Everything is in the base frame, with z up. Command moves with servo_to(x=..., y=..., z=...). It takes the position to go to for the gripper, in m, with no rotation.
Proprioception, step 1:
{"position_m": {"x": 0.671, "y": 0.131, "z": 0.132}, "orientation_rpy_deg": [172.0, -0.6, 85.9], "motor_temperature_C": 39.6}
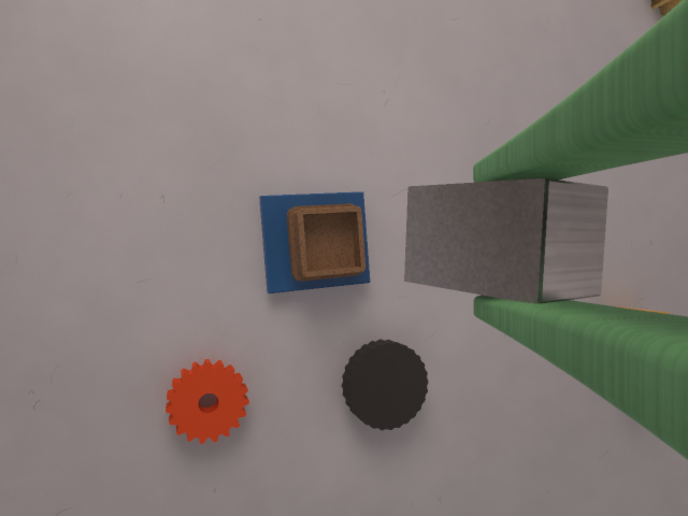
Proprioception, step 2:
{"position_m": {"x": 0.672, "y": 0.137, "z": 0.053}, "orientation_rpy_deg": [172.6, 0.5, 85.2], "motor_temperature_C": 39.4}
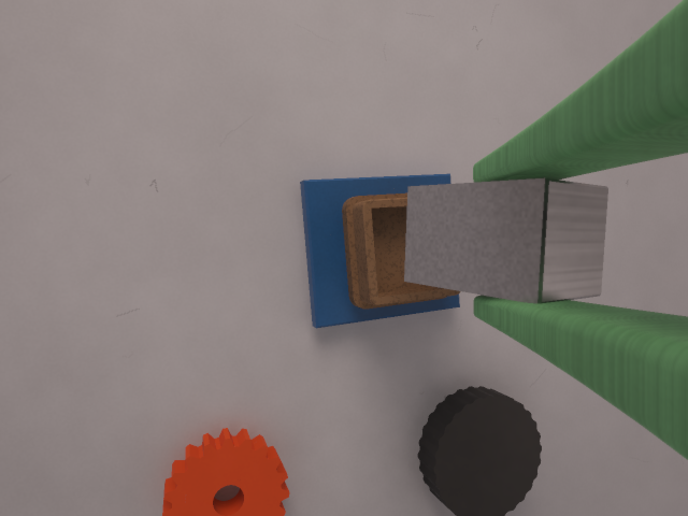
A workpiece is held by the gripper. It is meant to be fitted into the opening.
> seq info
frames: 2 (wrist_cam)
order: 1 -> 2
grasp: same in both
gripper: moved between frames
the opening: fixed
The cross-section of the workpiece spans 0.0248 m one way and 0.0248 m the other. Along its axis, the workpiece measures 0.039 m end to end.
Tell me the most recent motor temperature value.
39.4 C
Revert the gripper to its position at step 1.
servo_to(x=0.671, y=0.131, z=0.132)
